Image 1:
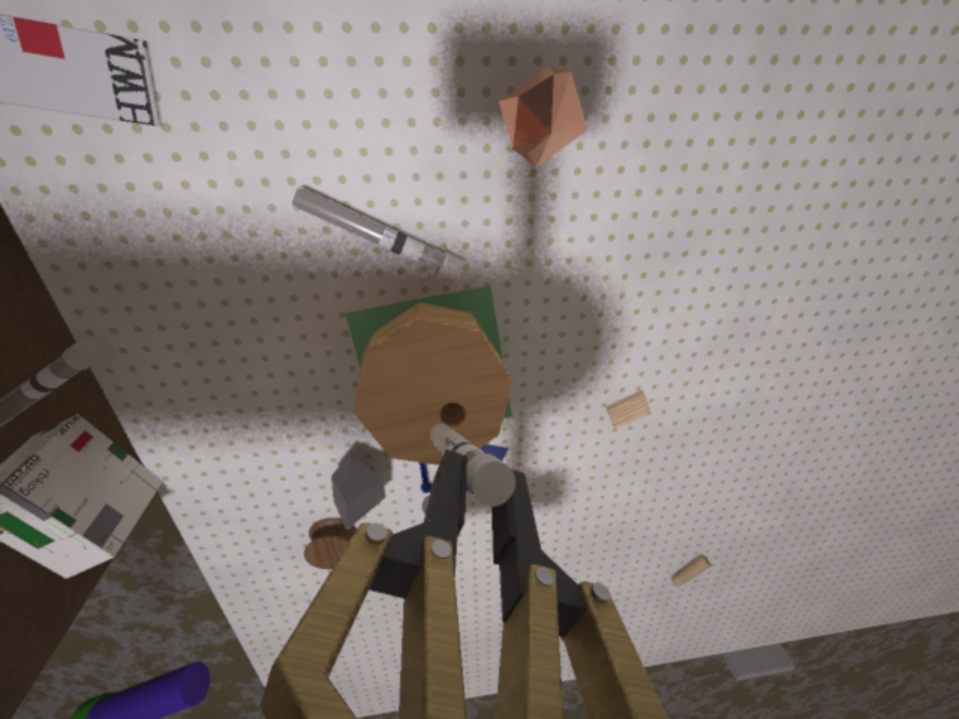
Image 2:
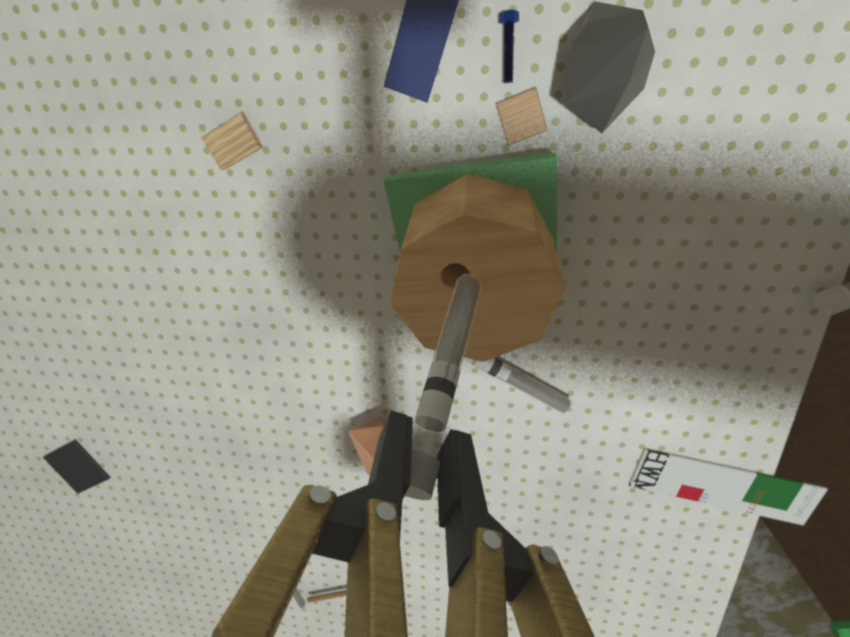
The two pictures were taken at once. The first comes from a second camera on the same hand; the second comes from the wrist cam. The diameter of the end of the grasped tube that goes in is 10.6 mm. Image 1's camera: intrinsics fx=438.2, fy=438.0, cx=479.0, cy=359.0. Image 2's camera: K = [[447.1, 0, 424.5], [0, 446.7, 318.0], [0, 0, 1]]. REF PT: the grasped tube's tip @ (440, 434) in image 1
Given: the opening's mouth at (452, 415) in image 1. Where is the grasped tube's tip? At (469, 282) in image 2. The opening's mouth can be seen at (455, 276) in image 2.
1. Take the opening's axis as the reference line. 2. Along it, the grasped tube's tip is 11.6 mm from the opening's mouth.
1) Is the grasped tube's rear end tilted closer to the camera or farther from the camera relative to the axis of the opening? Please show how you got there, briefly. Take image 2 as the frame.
If it were straight, the grasped tube would be seen about 32° from end-on
It's seen about 48° from end-on
Its rear end leans 48 - 32 = 16° farther from the camera, so its tip points closer to the camera
So: farther
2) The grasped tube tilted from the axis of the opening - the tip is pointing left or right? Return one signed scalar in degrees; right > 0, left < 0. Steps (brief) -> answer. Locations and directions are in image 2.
Tip at (469, 282)
50 mm back along its center line: (440, 387)
If it were straight, that would be at (466, 365)
The difference has a component of 24.1 px left
At about 3.04 px/mm, that's 24.1 / 3.04 = 7.9 mm
Its rear end leans asin(7.9 / 50) = 9° that way, so its tip points right
So: 9
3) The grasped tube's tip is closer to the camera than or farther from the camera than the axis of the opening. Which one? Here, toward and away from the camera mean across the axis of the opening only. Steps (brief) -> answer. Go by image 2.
Image 2: tip at (469, 282), opening at (455, 276)
Image 1: tip at (440, 434), opening at (452, 415)
Let g be the gap along the axis, d the offset away from image 2's camera, and s the offset to the right in image 2
s ≈ 6.2 mm
In image 2 it looks 1.7 mm out along the axis: 0.52 g + 0.86 d - 0.03 s = 1.7
In image 1 it looks 8.5 mm out along the axis: 0.4 g - 0.91 d - 0.1 s = 8.5
Solving: g = 11.7 mm, d = -4.9 mm
So: closer
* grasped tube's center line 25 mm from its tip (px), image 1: (451, 444)
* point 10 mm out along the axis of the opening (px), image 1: (453, 423)
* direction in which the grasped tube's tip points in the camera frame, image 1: [-0.26, 0.00, 0.97]
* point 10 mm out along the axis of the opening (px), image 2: (454, 289)
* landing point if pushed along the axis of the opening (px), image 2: (470, 267)
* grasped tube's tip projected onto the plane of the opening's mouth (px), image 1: (440, 424)
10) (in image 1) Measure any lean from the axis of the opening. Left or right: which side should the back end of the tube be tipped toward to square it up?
Left
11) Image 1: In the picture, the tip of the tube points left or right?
left
